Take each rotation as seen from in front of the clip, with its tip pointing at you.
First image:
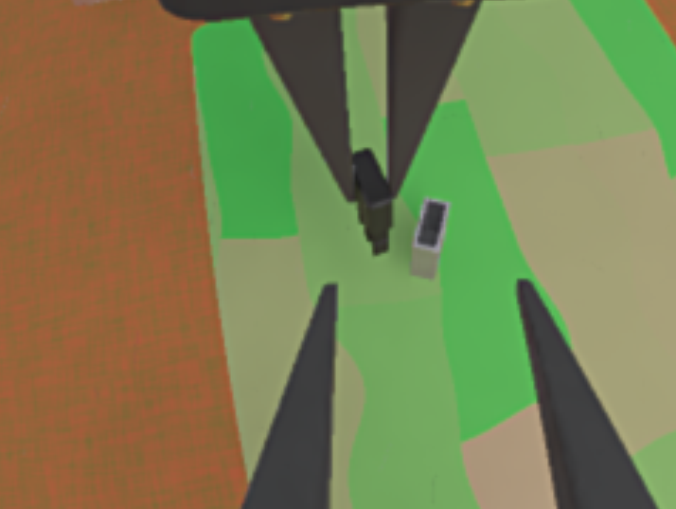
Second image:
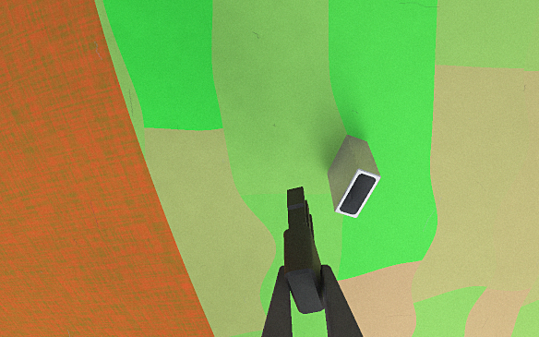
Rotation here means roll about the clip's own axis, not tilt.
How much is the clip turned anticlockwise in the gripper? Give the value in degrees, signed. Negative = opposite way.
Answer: -16
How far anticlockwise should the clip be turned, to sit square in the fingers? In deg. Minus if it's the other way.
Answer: 16
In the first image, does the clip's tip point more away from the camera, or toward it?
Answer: Away
